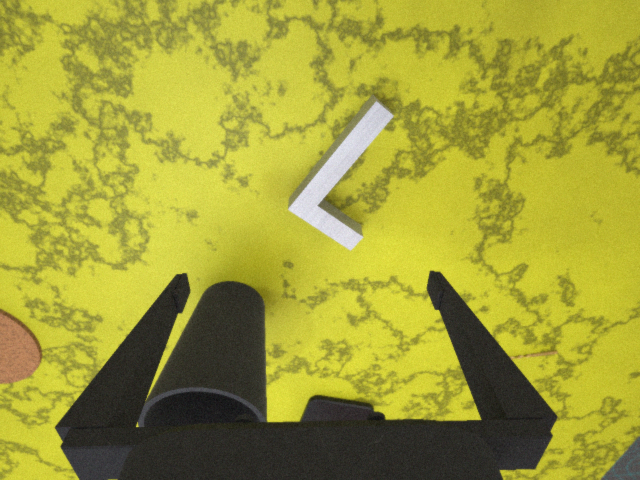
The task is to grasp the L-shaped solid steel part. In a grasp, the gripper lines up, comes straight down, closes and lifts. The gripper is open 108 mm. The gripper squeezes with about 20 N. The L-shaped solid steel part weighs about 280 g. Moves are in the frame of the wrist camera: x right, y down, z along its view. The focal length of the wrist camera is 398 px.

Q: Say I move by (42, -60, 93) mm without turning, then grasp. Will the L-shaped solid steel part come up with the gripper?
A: Yes

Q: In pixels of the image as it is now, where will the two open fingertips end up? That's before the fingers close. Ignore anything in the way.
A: (295, 180) and (452, 179)

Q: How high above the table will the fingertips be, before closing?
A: 12 mm
